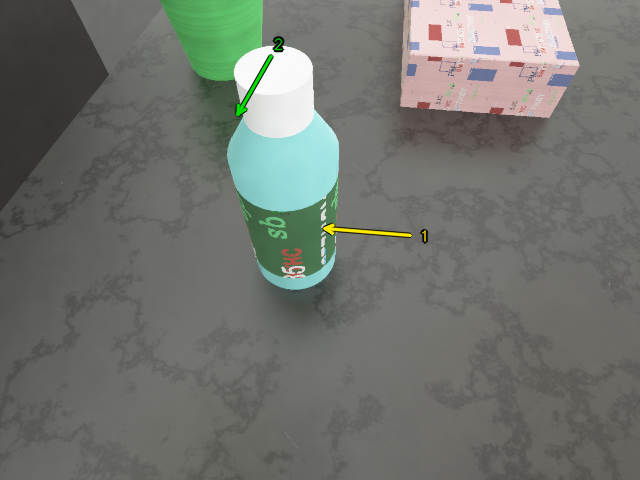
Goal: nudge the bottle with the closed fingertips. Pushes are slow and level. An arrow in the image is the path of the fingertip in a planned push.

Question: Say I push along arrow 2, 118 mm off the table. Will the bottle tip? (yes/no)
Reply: yes
